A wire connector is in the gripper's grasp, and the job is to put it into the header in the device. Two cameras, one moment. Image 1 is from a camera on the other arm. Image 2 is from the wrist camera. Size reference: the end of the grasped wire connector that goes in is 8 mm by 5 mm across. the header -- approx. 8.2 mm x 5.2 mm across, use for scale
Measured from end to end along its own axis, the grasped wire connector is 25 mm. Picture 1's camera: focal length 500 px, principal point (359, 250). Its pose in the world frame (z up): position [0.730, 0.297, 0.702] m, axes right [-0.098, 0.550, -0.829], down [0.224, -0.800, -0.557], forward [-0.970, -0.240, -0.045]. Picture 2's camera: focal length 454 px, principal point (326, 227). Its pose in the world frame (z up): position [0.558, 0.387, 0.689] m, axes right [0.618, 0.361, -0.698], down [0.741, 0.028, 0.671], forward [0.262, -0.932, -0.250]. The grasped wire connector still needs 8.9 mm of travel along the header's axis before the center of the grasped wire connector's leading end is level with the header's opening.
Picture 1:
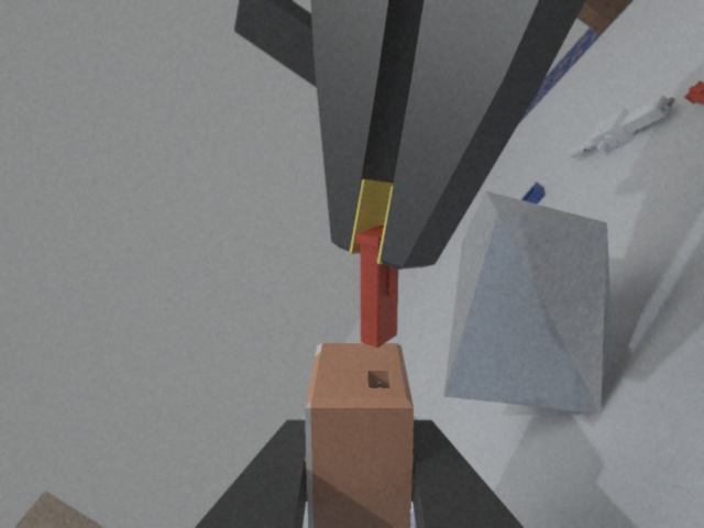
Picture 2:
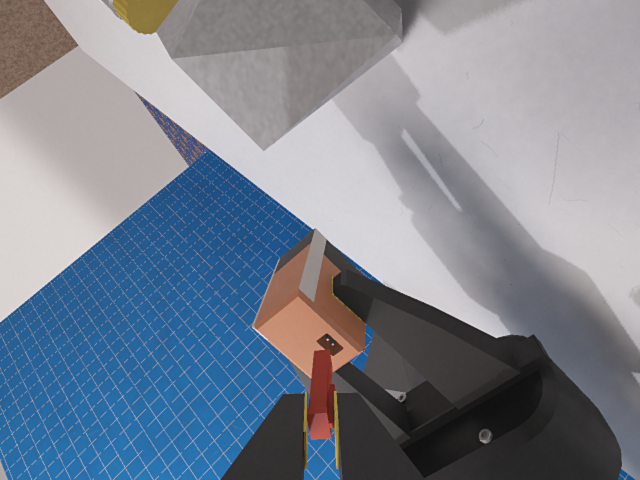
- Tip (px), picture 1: (379, 339)
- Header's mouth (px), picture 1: (379, 379)
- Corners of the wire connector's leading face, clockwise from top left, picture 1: (359, 342), (380, 329), (398, 335), (378, 349)
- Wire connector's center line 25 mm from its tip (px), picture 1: (380, 231)
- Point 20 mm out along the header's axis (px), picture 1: (380, 294)
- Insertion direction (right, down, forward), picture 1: [0.00, 0.97, 0.23]
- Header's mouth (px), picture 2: (329, 344)
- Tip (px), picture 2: (323, 359)
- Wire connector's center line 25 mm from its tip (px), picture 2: (318, 426)
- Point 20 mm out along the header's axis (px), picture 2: (324, 388)
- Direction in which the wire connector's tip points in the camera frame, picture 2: [0.04, -0.44, 0.90]
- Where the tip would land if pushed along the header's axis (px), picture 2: (325, 341)
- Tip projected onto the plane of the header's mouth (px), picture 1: (378, 375)

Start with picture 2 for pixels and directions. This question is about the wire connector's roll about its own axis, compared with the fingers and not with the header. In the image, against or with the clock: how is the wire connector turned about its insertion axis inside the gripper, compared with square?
against the clock

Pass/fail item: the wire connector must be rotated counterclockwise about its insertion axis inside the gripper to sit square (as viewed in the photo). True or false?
False

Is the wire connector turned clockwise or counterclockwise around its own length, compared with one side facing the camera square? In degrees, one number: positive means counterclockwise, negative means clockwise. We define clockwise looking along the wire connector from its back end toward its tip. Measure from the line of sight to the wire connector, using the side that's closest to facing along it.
10

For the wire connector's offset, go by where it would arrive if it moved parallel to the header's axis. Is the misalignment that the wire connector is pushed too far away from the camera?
No

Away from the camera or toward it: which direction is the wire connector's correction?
Away from the camera.

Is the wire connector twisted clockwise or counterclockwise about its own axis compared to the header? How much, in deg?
Clockwise, 37 degrees

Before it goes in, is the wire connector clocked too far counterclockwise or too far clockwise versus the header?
clockwise

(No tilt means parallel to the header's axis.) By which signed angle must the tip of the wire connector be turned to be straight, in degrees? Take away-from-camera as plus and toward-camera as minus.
+3°
